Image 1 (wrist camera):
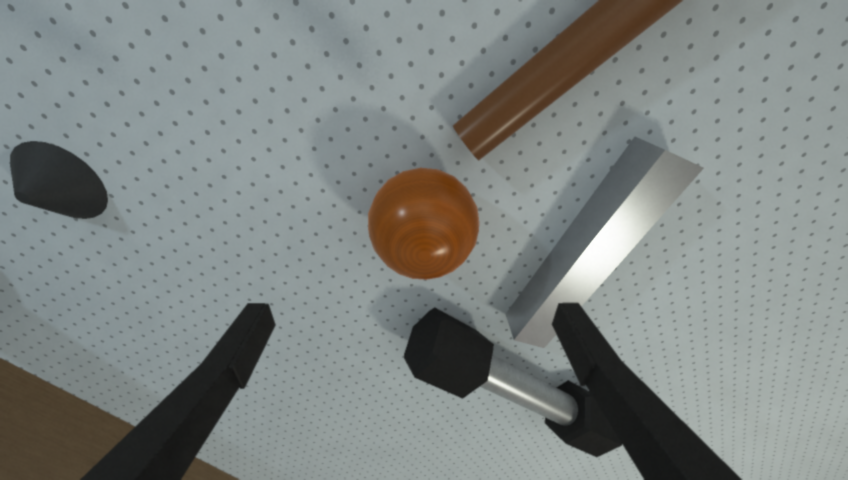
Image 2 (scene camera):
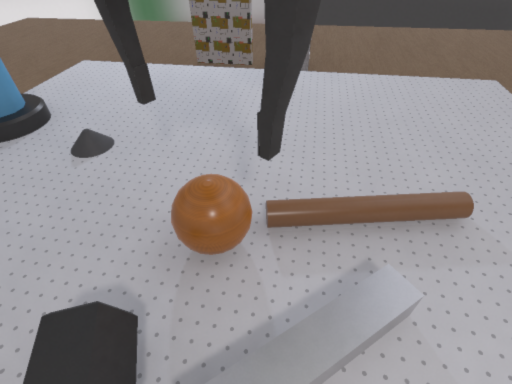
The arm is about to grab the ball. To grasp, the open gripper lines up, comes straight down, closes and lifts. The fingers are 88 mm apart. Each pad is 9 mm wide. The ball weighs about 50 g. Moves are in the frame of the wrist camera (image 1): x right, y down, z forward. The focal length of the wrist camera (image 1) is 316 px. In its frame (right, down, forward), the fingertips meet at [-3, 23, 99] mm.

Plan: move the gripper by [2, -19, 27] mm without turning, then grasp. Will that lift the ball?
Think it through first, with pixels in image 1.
Open fingertips: [310, 249] and [531, 250]
Their height above the table: 59 mm
Way in: clear.
Between the pads: nothing. They close 5 mm short of it.
Answer: No
